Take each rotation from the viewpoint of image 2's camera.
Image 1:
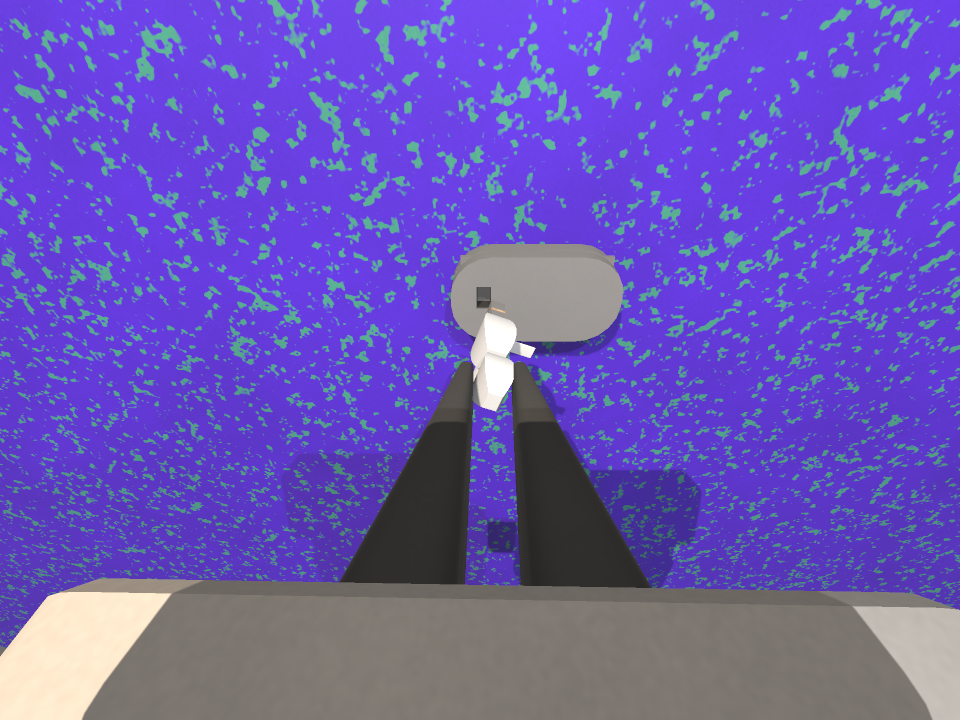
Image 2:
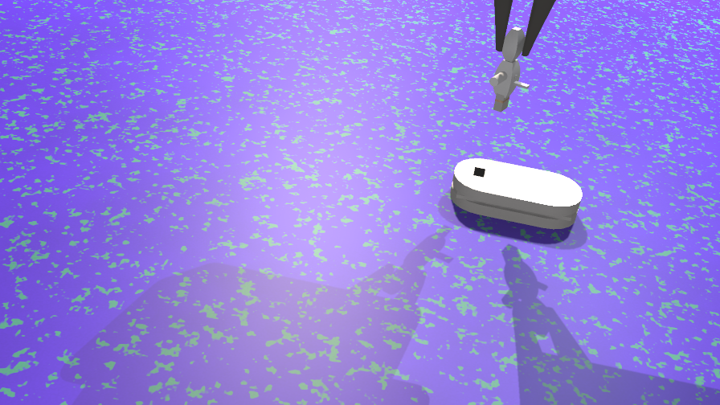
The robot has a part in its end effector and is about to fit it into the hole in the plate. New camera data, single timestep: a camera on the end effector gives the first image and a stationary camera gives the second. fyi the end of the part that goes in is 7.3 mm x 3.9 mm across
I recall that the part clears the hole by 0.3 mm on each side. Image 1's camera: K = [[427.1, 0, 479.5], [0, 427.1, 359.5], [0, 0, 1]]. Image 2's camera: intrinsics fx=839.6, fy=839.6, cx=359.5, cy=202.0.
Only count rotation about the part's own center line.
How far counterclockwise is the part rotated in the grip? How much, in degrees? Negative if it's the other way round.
-20

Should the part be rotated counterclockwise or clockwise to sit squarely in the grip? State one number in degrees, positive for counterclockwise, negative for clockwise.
20
